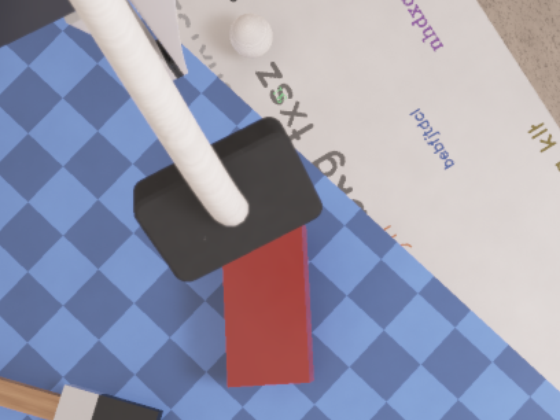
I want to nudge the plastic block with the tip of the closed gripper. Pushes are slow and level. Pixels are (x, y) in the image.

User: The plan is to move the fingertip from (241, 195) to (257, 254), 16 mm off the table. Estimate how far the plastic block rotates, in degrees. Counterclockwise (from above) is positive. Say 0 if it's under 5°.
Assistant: 0
